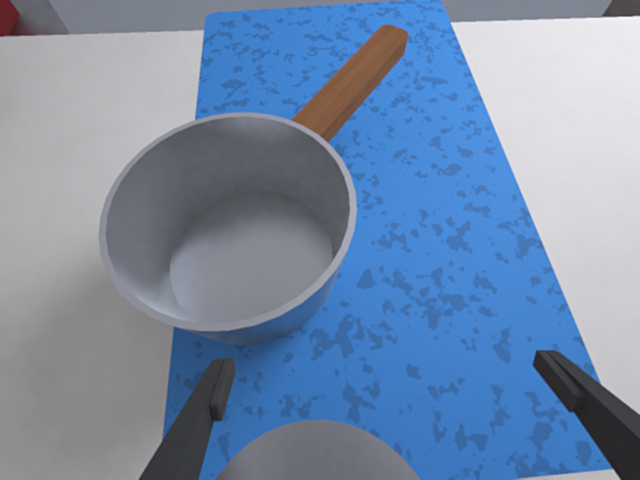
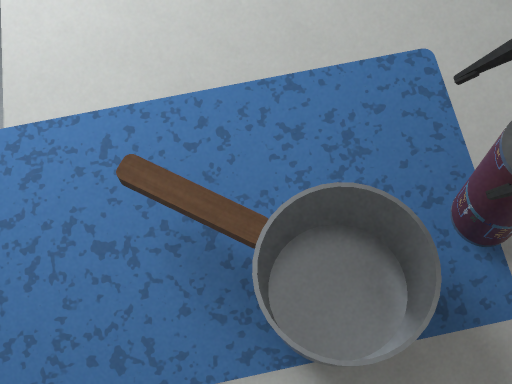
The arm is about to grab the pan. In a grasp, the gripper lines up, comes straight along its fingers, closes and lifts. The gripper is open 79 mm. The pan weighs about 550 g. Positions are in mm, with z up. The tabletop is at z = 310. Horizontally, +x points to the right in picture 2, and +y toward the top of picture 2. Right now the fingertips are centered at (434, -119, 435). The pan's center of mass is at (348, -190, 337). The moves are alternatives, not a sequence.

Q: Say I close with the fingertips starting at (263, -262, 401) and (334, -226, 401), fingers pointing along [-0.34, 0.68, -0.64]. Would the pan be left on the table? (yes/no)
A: yes

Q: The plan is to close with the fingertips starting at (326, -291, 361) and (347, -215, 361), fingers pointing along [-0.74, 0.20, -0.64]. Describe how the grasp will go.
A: It swings in the fingers, since they grip too far from its center of mass.
